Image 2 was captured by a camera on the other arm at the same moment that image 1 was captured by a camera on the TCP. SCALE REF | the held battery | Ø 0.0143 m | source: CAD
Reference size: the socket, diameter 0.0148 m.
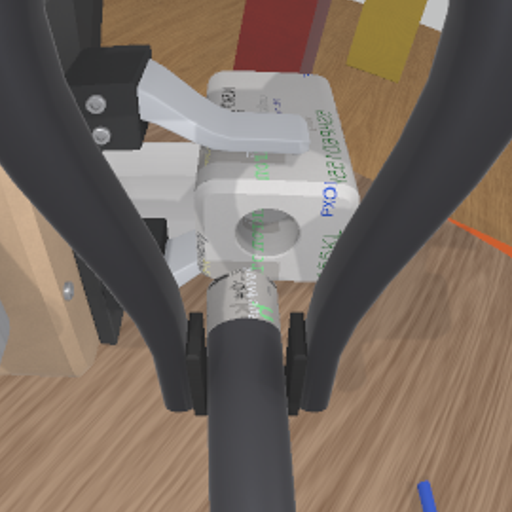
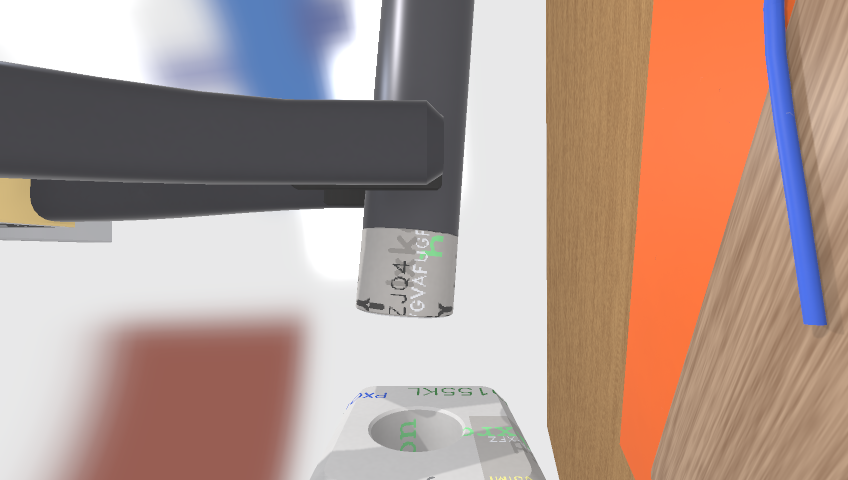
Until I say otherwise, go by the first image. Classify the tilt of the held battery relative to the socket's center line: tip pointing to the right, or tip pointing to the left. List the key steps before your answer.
Tip at (241, 291)
30 mm back along its center line: (248, 427)
If it were straight, that would be at (241, 421)
The difference has a component of 7.2 px to the right
At about 5.76 px/mm, that's 7.2 / 5.76 = 1.2 mm
Its tail end leans asin(1.2 / 30) = 2° that way, so its tip points to the left
=> Left
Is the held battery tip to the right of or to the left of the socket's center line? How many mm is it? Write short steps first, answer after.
Tip at (241, 291), socket at (267, 234)
Gap along the axis ≈ 19.4 mm
Pushed straight in, it lands at (242, 228)
Its miss has a component of 24.9 px to the left
Scale that way ≈ 4.38 px/mm
Offset = 24.9 / 4.38 = 5.7 mm
=> 5.7 mm left
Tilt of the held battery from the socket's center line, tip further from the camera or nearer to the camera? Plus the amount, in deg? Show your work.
If it were straight, the held battery would be seen about 48° from end-on
It's seen about 52° from end-on
Its tail end leans 52 - 48 = 4° further from the camera, so its tip points nearer to the camera
=> 4° nearer
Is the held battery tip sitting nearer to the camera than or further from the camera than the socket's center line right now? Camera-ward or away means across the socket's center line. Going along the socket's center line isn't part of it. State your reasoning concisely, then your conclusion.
The first image: tip at (241, 291), socket at (267, 234)
The second image: tip at (404, 311), socket at (417, 426)
Let g be the gap along the axis, d the offset away from the first image's camera, and s the offset to the right in the first image
s ≈ -5.7 mm
In the first image it looks 11.3 mm out along the axis: 0.67 g + 0.75 d + 0.03 s = 11.3
In the second image it looks 15.2 mm out along the axis: 0.91 g + 0.01 d + 0.42 s = 15.2
Solving: g = 19.4 mm, d = -2.0 mm
=> Nearer
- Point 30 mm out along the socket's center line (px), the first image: (271, 338)
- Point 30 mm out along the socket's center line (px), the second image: (417, 240)
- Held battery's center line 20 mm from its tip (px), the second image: (414, 178)
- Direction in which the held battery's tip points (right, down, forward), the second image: [-0.07, 1.00, -0.06]
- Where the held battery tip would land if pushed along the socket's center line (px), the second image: (404, 444)
